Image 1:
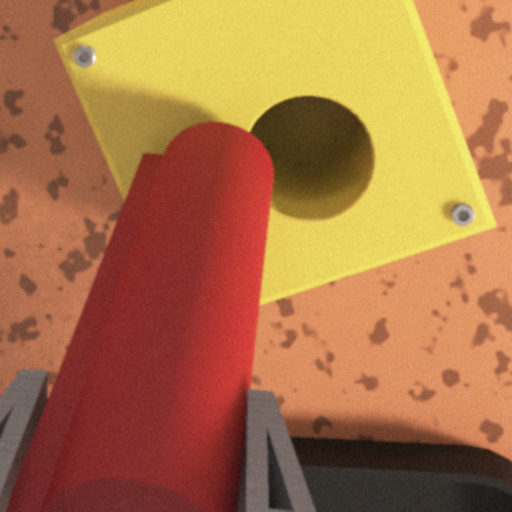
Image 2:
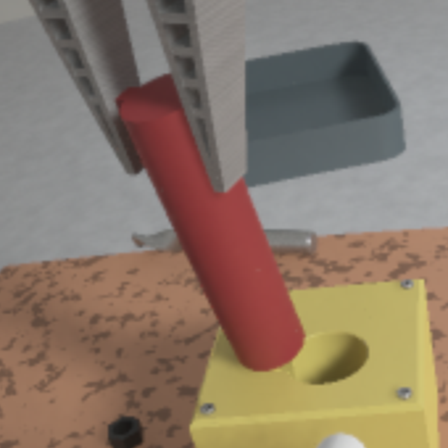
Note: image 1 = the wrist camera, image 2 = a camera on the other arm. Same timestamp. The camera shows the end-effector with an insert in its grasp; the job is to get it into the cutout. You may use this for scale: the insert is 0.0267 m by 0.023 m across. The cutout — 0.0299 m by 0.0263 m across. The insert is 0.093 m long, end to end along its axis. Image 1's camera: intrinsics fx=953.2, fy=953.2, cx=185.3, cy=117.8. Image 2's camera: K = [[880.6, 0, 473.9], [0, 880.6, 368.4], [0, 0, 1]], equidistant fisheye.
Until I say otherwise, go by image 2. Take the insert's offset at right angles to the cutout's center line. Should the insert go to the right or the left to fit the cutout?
It should go to the right.
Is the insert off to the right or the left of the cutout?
It's off to the left.
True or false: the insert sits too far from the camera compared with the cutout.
True
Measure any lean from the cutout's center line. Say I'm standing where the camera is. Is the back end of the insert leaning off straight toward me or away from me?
Toward
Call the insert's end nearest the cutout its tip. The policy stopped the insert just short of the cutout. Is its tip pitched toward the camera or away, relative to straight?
Its tip is pitched away from the camera.
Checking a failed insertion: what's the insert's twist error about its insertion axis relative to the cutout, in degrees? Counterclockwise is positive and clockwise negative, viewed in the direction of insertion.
-27°
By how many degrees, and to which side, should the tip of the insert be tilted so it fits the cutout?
7° to the left
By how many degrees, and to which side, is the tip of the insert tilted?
7° to the right
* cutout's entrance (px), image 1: (307, 158)
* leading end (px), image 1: (216, 172)
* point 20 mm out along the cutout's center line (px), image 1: (306, 187)
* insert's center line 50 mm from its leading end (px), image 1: (183, 323)
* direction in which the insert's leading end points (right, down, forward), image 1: [0.13, -0.42, 0.90]
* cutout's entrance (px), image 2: (326, 356)
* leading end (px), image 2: (270, 343)
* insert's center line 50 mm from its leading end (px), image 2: (216, 224)
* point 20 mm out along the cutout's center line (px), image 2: (315, 303)
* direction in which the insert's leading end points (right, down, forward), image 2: [0.14, 0.64, 0.75]
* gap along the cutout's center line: 4 mm
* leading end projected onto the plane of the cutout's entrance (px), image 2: (272, 352)
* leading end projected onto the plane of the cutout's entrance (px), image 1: (218, 168)
